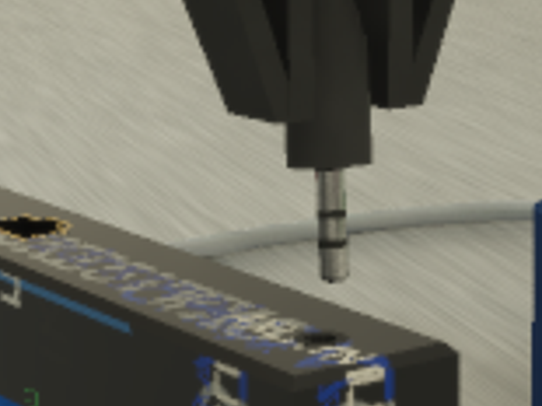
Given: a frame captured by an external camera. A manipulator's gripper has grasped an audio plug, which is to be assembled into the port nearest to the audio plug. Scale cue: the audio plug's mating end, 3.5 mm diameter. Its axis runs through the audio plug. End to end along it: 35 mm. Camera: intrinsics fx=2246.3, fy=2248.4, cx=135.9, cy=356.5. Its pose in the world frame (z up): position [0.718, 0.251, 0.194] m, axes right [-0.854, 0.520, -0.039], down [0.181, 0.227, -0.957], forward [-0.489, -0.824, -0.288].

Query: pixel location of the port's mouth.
[320, 338]

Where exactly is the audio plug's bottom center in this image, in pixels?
[334, 281]

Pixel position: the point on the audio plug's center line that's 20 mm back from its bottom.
[327, 114]

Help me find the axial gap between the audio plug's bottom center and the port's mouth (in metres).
0.0054

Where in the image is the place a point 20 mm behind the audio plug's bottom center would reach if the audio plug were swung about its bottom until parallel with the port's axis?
[332, 117]

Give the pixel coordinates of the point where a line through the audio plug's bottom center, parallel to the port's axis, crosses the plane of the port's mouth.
[335, 324]

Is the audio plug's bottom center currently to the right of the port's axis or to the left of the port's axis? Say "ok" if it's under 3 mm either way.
ok

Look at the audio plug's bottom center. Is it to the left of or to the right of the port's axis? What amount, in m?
0.0017 m right

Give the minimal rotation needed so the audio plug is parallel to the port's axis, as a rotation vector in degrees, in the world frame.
[-7, 3, 0]

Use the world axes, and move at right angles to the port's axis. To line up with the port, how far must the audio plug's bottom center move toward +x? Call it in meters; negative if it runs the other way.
0.0049

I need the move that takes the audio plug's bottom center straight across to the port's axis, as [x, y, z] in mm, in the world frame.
[4.9, 3.9, 0.0]

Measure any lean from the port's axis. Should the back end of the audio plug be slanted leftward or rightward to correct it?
It should be slanted rightward.

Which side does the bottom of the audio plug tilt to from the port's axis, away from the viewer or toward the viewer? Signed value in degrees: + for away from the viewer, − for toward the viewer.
-7

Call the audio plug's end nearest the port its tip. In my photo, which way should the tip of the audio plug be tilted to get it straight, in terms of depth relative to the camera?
Away from the camera

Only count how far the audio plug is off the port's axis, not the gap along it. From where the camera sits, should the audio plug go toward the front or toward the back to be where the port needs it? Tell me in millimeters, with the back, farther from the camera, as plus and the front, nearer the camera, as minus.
-6.1 mm

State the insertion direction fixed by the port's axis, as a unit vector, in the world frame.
[0.00, 0.00, -1.00]

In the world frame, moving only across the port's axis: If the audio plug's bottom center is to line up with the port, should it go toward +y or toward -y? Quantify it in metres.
0.0039 m +y
